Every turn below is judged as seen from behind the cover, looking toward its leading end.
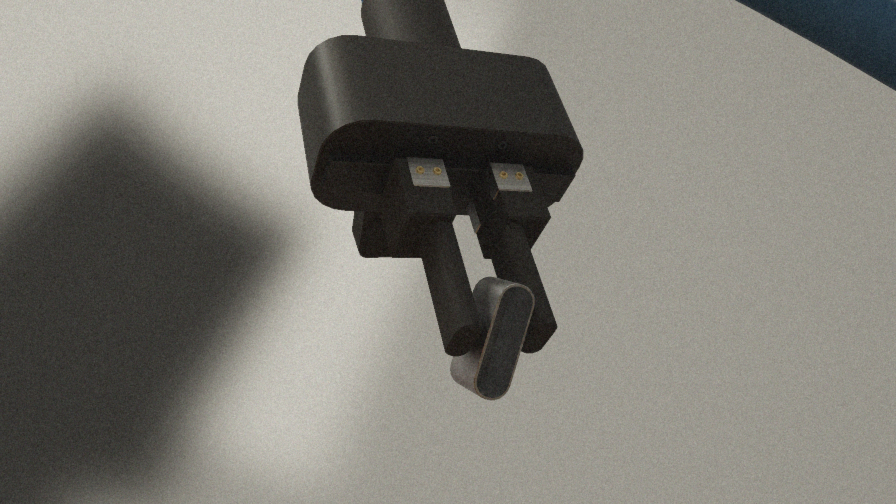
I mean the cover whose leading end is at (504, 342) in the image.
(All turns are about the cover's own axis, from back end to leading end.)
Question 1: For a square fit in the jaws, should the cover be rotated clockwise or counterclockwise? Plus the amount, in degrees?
15.7 degrees clockwise
